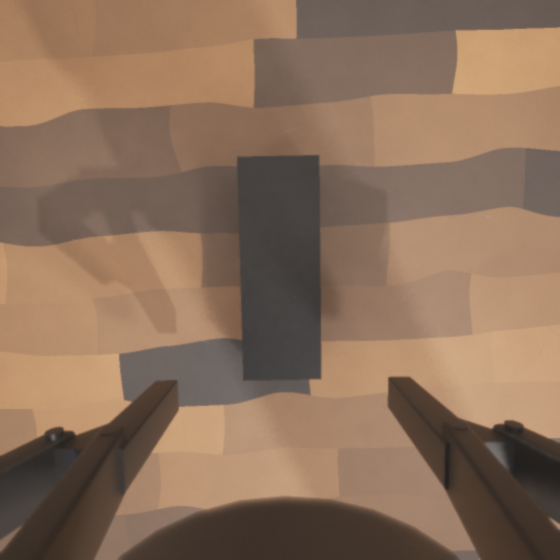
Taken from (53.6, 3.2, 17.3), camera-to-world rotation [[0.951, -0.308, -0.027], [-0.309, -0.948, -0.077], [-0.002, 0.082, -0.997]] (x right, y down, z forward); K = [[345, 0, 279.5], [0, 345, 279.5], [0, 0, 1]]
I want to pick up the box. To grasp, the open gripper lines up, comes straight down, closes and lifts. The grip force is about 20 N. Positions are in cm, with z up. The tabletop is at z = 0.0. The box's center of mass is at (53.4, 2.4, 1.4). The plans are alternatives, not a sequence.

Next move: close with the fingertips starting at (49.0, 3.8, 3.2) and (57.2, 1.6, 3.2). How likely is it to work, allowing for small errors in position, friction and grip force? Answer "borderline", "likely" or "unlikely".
unlikely

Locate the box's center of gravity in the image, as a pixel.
(280, 269)

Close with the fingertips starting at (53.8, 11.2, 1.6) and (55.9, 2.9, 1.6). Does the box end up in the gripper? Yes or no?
No

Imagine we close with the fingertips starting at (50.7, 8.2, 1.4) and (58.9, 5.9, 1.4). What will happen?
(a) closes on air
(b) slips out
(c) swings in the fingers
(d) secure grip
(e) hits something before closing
d

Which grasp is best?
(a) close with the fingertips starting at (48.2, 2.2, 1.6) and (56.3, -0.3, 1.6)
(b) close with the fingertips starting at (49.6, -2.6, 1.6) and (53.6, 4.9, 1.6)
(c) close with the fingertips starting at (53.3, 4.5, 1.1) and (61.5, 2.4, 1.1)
(a)

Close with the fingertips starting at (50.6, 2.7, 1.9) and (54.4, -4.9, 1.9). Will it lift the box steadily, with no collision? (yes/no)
no

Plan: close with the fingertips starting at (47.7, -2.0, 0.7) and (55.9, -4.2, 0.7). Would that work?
No.
